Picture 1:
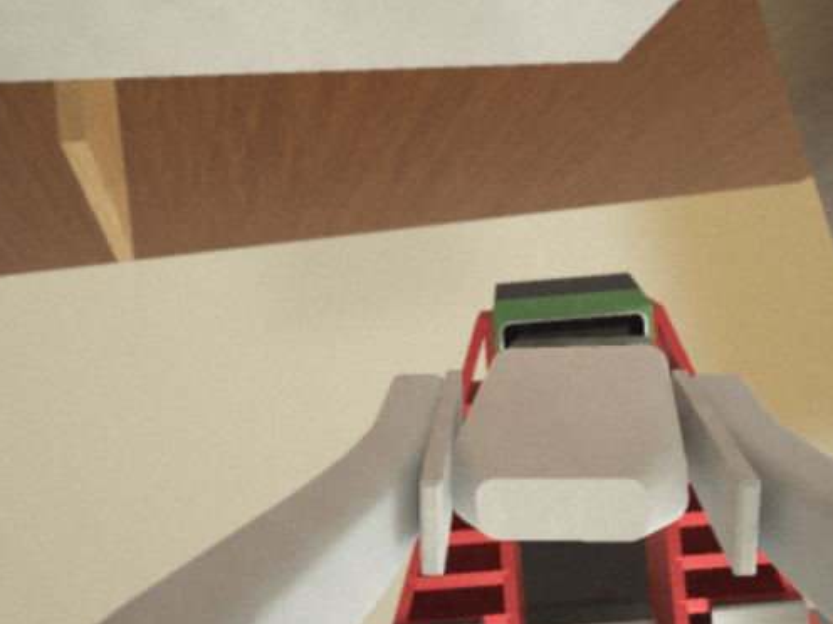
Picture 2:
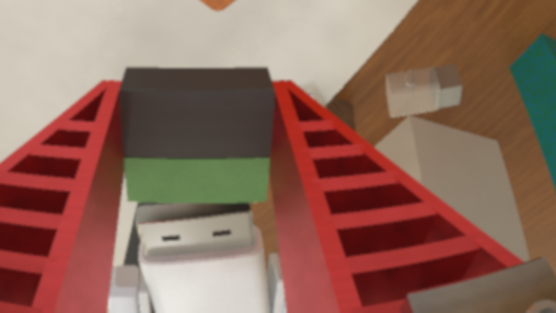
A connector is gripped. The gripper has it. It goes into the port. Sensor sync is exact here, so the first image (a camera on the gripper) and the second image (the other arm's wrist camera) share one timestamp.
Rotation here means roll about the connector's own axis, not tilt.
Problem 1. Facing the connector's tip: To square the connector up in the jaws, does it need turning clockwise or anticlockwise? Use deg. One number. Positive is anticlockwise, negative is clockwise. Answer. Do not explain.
4
